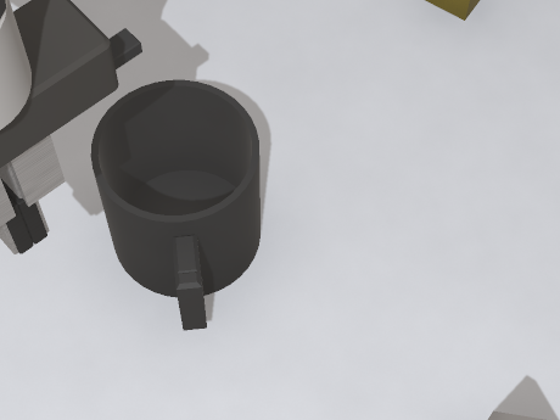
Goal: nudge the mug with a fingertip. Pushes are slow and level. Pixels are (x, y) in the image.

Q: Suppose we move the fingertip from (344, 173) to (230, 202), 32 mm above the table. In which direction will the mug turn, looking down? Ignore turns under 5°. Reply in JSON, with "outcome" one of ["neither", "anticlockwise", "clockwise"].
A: {"outcome": "neither"}
